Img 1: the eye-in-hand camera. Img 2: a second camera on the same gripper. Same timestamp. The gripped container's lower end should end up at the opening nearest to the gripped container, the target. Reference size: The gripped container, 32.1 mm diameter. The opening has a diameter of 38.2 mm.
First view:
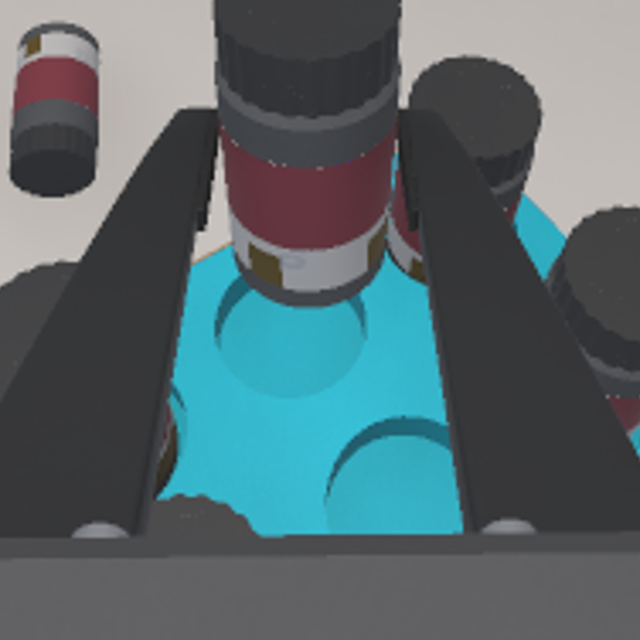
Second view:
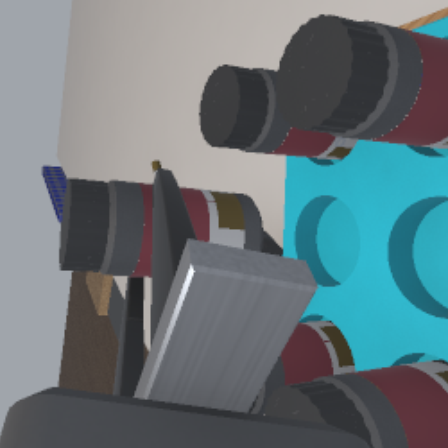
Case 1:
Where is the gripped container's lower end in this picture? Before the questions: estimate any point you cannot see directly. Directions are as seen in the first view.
[309, 247]
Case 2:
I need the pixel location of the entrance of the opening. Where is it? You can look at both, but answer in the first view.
[291, 322]
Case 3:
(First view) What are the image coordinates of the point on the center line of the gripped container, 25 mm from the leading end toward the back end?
[308, 168]
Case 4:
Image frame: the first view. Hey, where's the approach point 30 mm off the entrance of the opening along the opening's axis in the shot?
[288, 262]
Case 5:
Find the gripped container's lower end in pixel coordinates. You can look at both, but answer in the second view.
[244, 237]
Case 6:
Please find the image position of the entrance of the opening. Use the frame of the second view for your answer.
[324, 240]
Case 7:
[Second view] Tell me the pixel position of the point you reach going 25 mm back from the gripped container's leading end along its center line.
[180, 232]
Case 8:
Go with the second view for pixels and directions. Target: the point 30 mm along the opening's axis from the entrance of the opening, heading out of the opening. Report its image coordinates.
[264, 240]
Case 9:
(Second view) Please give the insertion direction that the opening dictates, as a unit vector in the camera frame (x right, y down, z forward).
[0.92, 0.04, 0.38]
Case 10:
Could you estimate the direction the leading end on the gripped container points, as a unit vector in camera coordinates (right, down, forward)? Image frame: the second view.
[0.95, 0.09, 0.28]
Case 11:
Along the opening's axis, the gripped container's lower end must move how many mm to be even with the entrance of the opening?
43.2 mm
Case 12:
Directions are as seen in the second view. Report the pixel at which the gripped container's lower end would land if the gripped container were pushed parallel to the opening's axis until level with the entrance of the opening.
[334, 237]
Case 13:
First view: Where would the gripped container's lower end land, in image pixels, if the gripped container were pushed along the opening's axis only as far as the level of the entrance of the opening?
[309, 337]
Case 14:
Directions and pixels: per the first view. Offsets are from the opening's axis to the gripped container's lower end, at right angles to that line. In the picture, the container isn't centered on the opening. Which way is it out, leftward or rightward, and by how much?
Rightward, 4.6 mm
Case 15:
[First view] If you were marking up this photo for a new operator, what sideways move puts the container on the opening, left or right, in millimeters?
Left, 4.6 mm
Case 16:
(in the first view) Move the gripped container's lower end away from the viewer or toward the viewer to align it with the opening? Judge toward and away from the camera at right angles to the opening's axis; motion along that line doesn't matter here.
Away
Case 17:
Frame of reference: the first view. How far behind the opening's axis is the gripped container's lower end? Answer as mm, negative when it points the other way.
-4.0
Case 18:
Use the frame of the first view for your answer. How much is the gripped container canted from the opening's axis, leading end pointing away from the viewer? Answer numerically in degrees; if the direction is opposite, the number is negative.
-7
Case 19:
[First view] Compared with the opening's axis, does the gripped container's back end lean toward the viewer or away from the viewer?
Away
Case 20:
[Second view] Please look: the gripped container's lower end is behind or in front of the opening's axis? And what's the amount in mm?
6.0 mm in front
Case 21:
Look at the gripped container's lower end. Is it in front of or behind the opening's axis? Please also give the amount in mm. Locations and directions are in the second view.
6.0 mm in front
